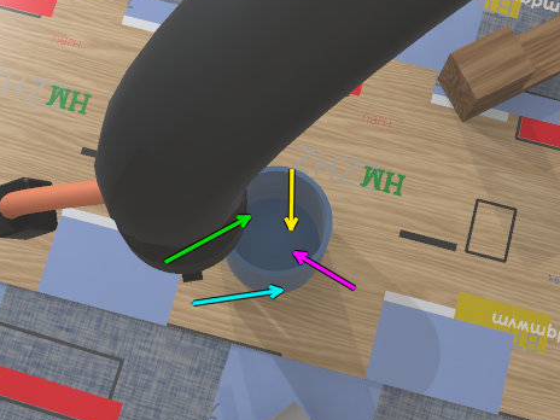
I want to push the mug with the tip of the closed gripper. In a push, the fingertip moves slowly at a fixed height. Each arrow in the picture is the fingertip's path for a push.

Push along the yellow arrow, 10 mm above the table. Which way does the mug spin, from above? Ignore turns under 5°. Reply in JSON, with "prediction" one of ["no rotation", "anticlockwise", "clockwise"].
{"prediction": "clockwise"}
